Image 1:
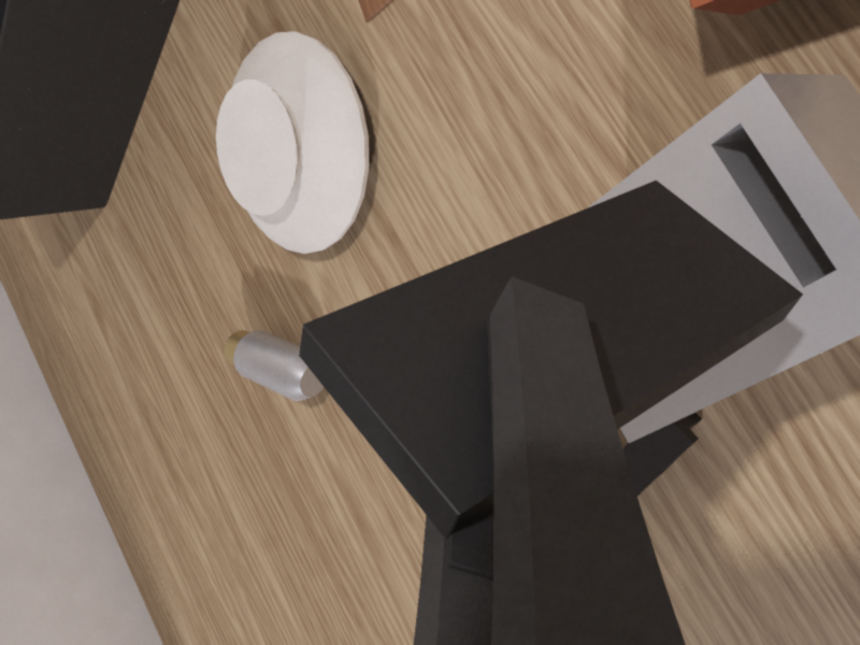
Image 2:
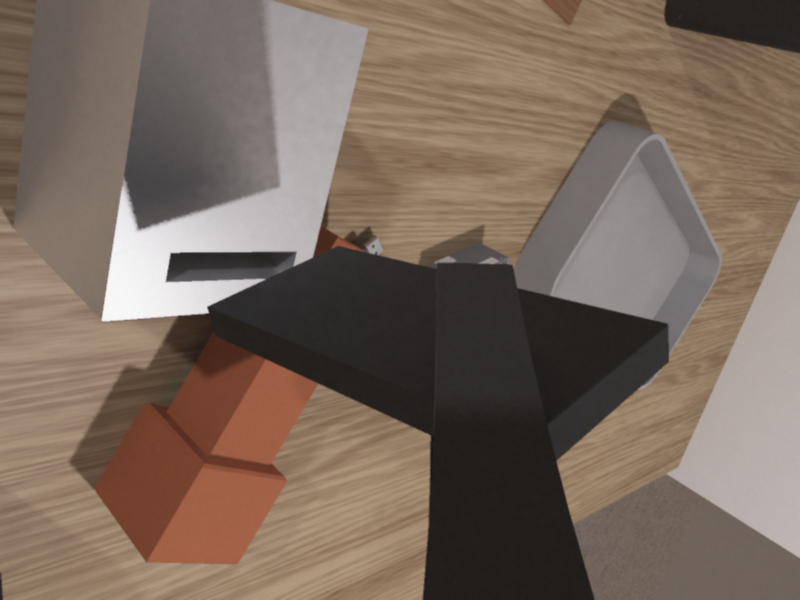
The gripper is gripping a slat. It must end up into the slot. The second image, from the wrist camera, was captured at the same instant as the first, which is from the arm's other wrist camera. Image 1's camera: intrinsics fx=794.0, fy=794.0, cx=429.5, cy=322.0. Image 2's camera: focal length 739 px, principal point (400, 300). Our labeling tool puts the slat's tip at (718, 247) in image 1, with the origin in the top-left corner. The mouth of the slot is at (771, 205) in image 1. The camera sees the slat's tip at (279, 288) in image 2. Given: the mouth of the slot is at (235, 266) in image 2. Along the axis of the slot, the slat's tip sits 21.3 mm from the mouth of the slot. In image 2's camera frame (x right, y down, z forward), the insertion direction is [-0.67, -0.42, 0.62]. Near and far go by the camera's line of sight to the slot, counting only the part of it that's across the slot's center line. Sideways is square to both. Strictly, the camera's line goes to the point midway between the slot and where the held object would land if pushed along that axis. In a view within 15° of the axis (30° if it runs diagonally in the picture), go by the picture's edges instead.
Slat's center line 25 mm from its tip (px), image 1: (629, 293)
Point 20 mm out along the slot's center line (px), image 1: (729, 217)
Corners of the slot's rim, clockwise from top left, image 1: (710, 144), (740, 122), (836, 269), (803, 287)
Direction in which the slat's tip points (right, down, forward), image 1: [0.77, -0.35, 0.54]
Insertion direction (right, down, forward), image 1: [0.67, -0.21, 0.71]
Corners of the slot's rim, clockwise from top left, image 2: (170, 252), (297, 251), (290, 277), (165, 282)
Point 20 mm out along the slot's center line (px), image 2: (285, 302)
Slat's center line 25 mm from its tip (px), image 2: (357, 314)
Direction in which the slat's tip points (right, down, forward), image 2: [-0.68, -0.20, 0.70]
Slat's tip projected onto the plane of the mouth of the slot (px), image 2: (225, 249)
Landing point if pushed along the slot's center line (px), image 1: (763, 231)
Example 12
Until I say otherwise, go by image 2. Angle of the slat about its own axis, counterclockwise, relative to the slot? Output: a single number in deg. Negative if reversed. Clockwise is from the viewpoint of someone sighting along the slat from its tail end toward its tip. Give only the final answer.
21
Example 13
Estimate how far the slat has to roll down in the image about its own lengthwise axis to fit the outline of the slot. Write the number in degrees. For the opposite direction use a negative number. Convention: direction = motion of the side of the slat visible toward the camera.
-21
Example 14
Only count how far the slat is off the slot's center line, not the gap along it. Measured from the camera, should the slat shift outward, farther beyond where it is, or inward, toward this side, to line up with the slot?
Outward
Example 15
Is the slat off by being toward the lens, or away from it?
Toward the lens, 5.0 mm.
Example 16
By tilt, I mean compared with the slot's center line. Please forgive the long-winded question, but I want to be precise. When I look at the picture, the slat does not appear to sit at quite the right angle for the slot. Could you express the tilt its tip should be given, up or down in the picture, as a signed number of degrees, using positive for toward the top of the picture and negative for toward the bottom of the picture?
+10°
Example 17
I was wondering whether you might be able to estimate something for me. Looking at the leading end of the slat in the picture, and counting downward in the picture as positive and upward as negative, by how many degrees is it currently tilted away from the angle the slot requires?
+10°
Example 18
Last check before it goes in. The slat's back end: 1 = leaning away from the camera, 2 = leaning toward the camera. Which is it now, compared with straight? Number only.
2
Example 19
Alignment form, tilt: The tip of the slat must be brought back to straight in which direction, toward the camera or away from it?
The tip must be brought back 9° toward the camera.
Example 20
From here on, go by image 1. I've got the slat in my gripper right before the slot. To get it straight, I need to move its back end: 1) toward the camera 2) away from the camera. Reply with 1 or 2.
1
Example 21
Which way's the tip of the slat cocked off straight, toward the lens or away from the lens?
Toward
